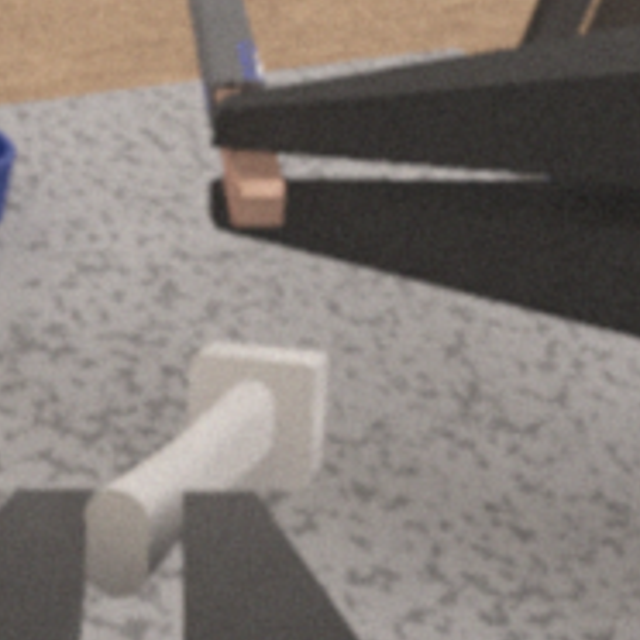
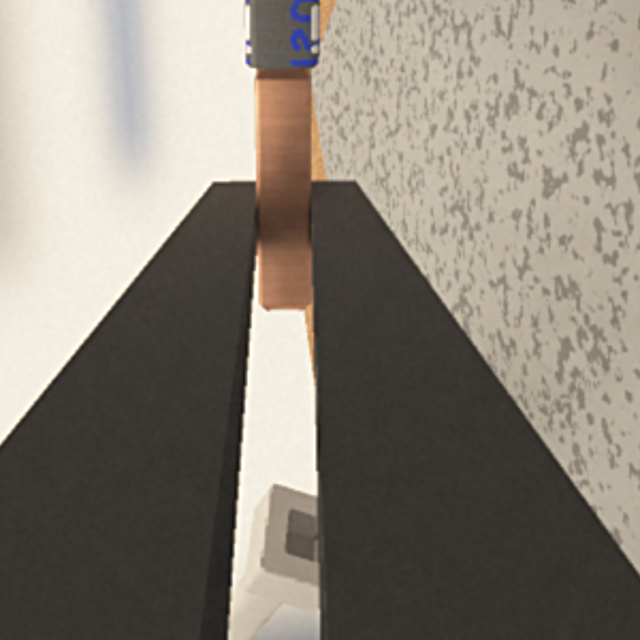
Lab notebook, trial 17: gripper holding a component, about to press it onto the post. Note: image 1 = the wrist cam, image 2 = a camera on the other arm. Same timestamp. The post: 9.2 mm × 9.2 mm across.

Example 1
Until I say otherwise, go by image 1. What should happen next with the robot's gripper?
Tilt the component's rear end 15° right and 28° away from the camera, pivoting on its leading end. Shift the component 6 mm right and 3 mm towards the camera. Then guide it straight on.
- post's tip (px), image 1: (259, 208)
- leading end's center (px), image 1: (264, 406)
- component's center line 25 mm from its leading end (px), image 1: (222, 445)
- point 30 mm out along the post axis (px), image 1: (278, 295)
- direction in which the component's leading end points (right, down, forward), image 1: [0.29, -0.21, 0.93]
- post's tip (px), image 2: (285, 303)
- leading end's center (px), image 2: (308, 536)
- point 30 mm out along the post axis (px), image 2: (286, 445)
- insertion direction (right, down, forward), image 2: [0.00, -0.96, -0.28]
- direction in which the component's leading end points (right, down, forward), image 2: [0.38, -0.73, -0.57]
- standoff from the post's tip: 55 mm
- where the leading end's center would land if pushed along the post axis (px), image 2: (308, 290)
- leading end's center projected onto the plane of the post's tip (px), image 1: (232, 229)
